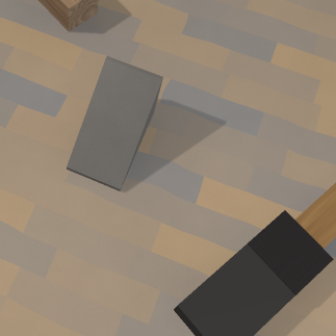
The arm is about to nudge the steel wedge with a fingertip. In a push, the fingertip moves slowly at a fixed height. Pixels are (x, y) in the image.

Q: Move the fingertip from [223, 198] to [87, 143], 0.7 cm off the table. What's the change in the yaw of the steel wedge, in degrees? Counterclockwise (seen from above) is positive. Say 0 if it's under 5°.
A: -60
